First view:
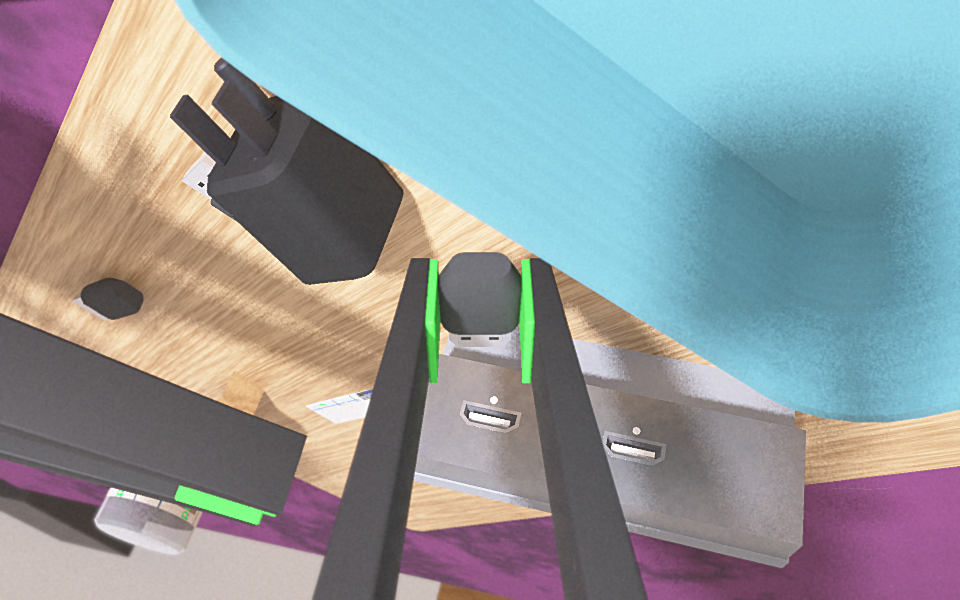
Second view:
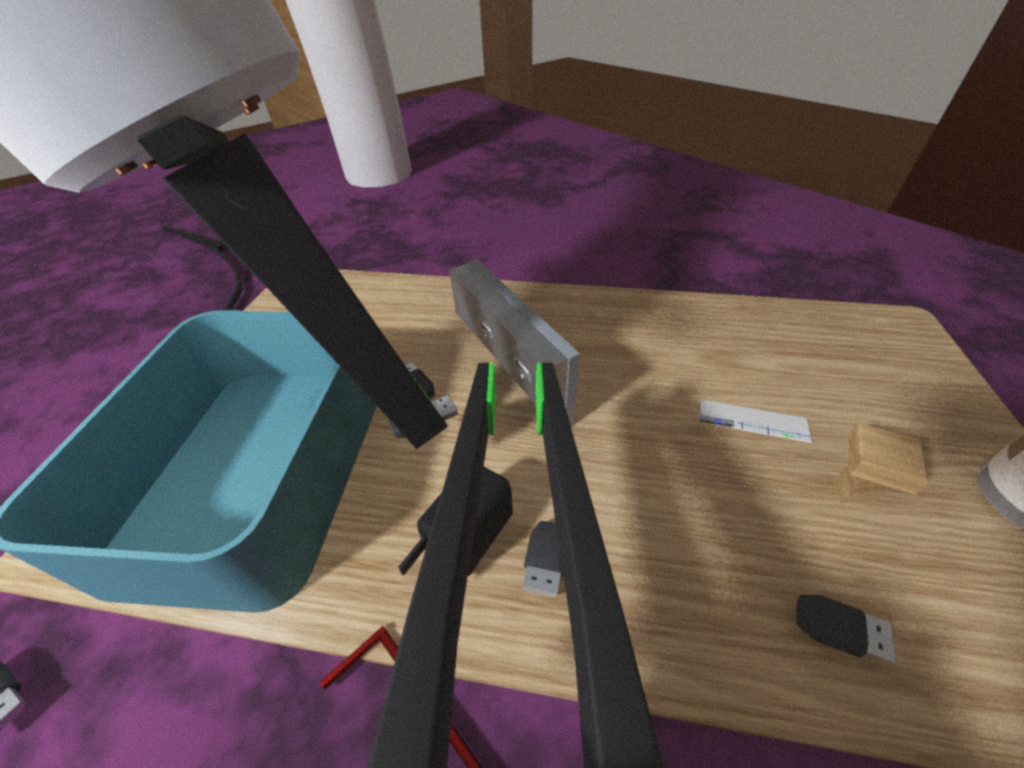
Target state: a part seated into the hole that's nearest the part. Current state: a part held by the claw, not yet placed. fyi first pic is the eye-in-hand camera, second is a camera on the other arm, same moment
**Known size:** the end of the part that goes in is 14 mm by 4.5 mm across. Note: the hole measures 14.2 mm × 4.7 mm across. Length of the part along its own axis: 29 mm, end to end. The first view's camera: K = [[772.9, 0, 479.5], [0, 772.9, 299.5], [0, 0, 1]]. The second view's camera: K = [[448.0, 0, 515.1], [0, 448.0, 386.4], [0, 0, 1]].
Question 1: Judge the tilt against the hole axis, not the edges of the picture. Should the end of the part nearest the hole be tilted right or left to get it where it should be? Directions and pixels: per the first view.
right
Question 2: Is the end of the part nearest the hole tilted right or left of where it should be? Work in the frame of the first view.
left
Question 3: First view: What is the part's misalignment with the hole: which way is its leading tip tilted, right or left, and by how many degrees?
Left, 2.2 degrees
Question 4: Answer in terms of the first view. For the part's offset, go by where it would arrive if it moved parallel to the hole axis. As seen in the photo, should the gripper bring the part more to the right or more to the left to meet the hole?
It should bring it more to the right.
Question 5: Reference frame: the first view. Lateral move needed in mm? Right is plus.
0.9 mm
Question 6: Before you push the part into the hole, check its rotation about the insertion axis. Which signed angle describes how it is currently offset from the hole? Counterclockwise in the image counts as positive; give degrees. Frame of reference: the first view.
+14.3°
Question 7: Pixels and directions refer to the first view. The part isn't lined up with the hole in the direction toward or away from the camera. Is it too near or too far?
Too far
